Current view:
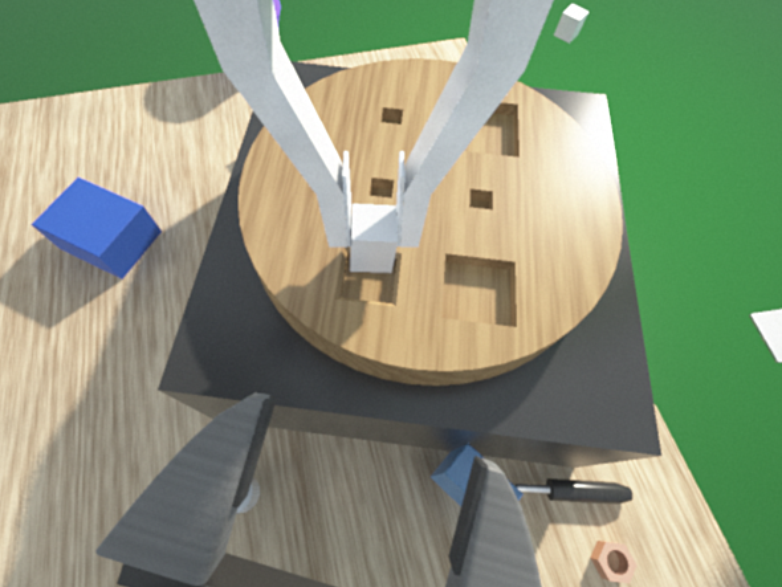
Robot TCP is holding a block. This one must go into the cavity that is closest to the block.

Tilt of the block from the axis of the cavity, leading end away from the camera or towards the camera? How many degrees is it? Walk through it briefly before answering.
If it were straight, the block would be seen about 30° from end-on
It's seen about 34° from end-on
Its top leans 34 - 30 = 4° away from the camera, so its leading end points towards the camera
Answer: 4° towards

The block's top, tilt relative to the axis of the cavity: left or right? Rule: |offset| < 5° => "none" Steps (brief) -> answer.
Leading end at [370, 254]
20 mm back along its center line: [374, 223]
If it were straight, that would be at [371, 226]
The difference has a component of 2.7 px right
At about 2.83 px/mm, that's 2.7 / 2.83 = 1.0 mm
Its top leans asin(1.0 / 20) = 3° that way, so its leading end points left
Answer: none

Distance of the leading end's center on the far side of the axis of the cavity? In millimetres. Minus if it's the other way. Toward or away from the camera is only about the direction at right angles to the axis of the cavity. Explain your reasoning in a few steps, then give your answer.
Leading end at [370, 254], cavity at [369, 275]
Gap along the axis ≈ 3.4 mm
Pushed straight in, it lands at [370, 259]
Its miss has a component of 16.3 px away from the camera
Scale that way ≈ 2.21 px/mm
Offset = 16.3 / 2.21 = 7.4 mm
Answer: 7.4

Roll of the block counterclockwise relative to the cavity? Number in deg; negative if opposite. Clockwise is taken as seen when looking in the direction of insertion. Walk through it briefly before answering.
Across its leading end, its midline runs from [350, 254] to [390, 255]
Matched to the cavity, that would run from [350, 252] to [390, 257]
So it's rolled about 7° counterclockwise
Answer: 7

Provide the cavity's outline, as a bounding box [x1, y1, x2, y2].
[339, 250, 397, 302]

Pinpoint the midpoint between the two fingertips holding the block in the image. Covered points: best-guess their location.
[373, 234]

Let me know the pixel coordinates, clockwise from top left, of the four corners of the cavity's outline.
[347, 250], [397, 256], [392, 302], [339, 295]

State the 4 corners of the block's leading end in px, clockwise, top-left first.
[350, 237], [390, 239], [391, 272], [350, 271]

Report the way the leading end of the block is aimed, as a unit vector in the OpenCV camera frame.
[-0.08, 0.49, 0.87]

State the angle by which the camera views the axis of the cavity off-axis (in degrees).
27
